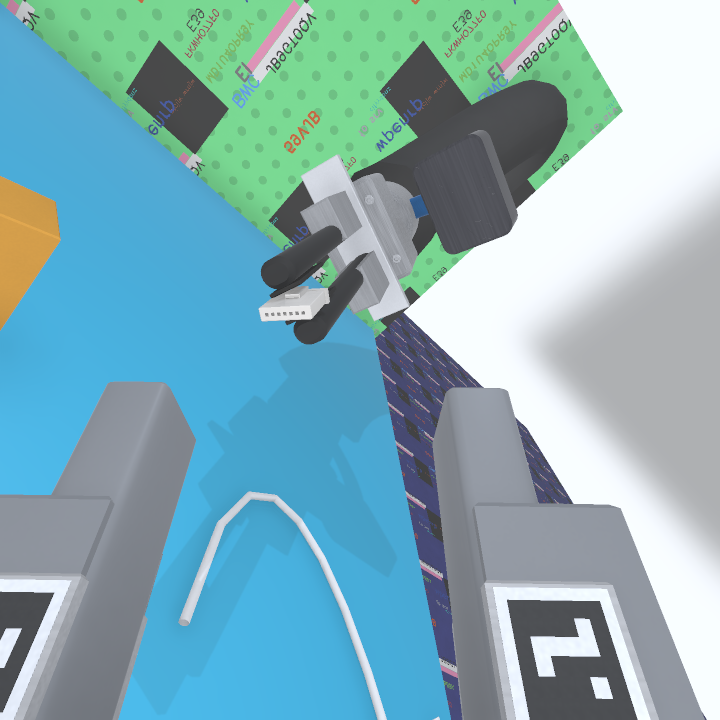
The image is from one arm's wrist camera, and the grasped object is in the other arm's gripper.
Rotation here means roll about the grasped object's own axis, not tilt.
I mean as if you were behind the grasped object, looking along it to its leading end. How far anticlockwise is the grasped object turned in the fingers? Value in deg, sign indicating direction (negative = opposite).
20.6
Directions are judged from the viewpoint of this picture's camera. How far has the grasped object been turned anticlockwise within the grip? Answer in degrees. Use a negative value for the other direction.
-20.6
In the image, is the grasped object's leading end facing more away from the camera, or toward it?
toward
